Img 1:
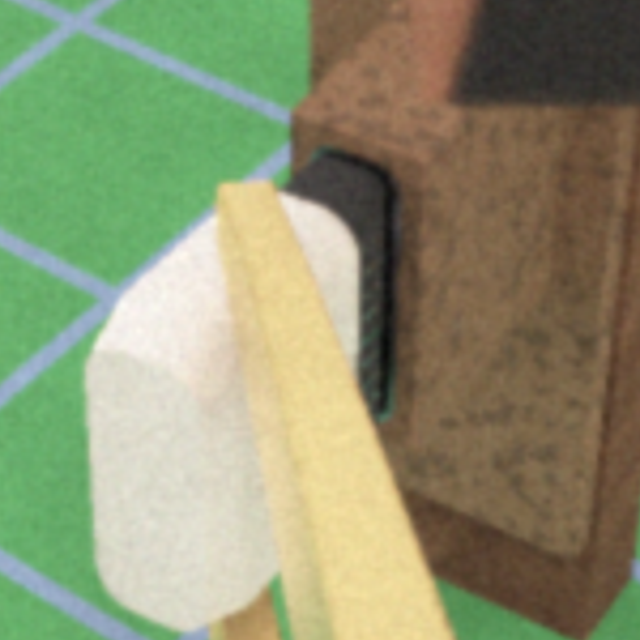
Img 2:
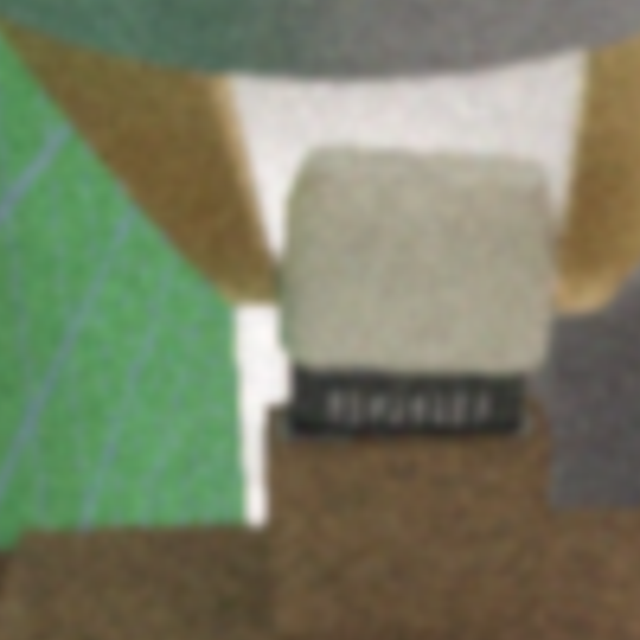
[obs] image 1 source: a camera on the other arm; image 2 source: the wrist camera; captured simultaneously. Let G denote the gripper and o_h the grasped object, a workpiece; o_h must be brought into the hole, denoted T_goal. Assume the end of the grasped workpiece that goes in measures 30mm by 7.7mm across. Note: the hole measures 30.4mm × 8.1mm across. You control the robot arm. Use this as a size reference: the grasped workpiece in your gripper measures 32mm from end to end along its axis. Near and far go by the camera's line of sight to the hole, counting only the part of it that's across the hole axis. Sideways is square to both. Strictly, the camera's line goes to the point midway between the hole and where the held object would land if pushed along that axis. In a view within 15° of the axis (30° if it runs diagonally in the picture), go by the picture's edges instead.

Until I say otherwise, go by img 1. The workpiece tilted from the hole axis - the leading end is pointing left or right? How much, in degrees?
Right, 3°
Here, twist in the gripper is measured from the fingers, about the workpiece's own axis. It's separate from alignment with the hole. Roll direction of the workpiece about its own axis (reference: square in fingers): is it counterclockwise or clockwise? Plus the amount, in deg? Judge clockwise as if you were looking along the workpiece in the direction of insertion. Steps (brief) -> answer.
Across its leading end, its midline runs from (309, 286) to (382, 312)
Square in the fingers, that would run from (309, 282) to (382, 316)
So it's rolled about 8° counterclockwise
So: Counterclockwise, 8°
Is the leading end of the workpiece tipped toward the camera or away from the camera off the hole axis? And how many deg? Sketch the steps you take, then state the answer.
If it were straight, the workpiece would be seen about 50° from end-on
It's seen about 45° from end-on
Its rear end leans 50 - 45 = 5° toward the camera, so its leading end points away from the camera
So: Away, 5°
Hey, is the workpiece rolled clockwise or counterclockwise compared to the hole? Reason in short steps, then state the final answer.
Across its leading end, its midline runs from (309, 286) to (382, 312)
Matched to the hole, that would run from (309, 284) to (382, 314)
So it's rolled about 3° counterclockwise
So: Counterclockwise
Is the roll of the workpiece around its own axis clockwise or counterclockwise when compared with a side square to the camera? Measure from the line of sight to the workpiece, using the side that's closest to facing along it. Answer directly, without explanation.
Counterclockwise
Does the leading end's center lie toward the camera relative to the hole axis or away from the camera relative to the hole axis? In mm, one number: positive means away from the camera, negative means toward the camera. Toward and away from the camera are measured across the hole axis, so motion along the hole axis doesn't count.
0.0
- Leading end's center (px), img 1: (345, 299)
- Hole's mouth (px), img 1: (353, 288)
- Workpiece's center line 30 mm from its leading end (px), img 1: (162, 477)
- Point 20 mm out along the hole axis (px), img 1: (236, 419)
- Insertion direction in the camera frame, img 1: [0.60, -0.56, 0.57]
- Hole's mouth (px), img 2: (404, 420)
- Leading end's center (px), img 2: (403, 410)
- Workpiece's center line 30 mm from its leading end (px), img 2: (424, 184)
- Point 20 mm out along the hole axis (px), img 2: (402, 274)
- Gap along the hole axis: 1.6 mm
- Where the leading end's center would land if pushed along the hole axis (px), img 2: (403, 421)
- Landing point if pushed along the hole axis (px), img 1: (354, 289)
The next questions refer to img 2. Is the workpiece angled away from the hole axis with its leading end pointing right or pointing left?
Left
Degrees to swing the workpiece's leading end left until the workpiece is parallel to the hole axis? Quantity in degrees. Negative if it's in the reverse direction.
-5
